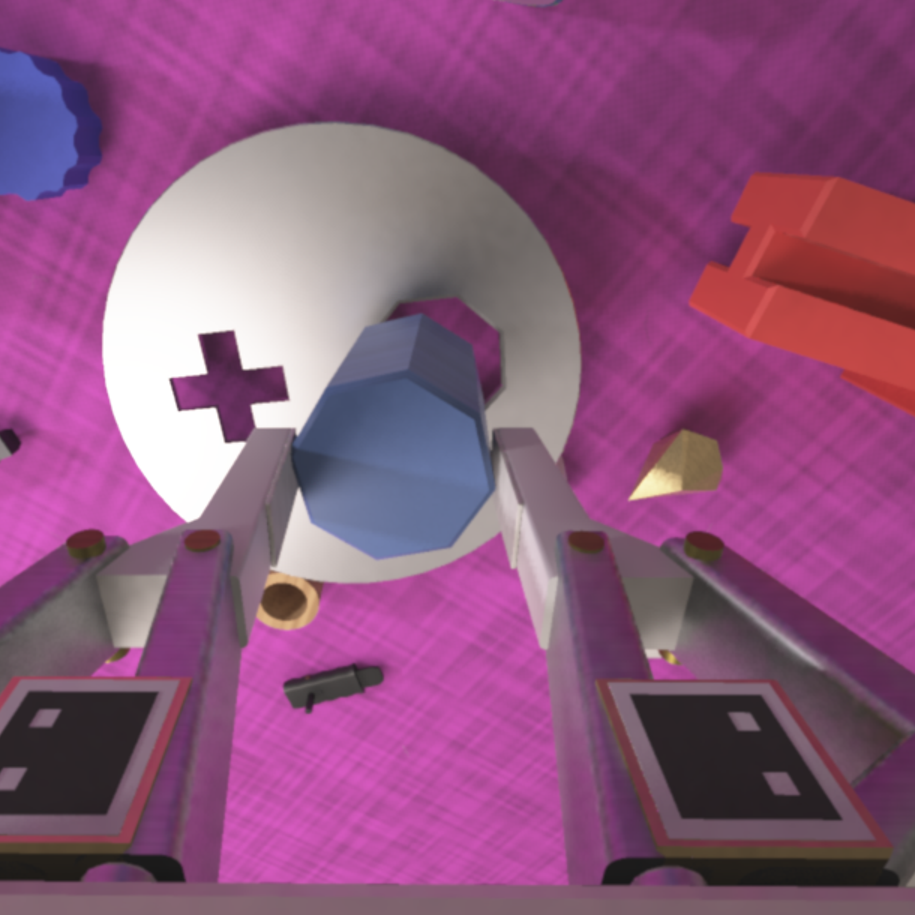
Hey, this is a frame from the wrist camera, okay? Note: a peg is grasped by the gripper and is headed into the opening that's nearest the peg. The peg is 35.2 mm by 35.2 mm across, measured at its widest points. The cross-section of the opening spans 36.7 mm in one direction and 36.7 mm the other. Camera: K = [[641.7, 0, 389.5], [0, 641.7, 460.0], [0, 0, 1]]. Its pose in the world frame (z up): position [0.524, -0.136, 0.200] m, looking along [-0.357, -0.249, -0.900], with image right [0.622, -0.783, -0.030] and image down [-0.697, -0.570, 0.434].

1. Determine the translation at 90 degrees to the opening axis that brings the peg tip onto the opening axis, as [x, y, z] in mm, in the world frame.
[4.8, -4.5, 0.0]

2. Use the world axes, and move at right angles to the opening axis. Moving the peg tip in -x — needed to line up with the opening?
no

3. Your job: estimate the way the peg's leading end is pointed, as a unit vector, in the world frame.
[0.00, -0.08, -1.00]

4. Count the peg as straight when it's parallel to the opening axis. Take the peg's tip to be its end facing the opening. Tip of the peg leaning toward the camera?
No

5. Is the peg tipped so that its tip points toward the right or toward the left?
Its tip points toward the right.

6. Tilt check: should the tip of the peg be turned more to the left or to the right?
left

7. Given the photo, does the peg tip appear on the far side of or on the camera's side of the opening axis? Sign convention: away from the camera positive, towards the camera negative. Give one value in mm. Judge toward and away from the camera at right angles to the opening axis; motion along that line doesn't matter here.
0
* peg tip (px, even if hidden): (410, 386)
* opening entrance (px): (434, 368)
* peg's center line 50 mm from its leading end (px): (393, 461)
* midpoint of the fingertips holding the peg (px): (394, 455)
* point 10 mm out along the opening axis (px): (435, 379)
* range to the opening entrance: 17.8 cm
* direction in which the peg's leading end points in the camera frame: [0.09, -0.39, 0.92]
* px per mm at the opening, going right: 3.7
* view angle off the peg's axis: 17°
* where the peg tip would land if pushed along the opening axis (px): (410, 371)
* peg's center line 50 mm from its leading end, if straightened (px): (409, 474)
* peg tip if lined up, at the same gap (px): (435, 382)
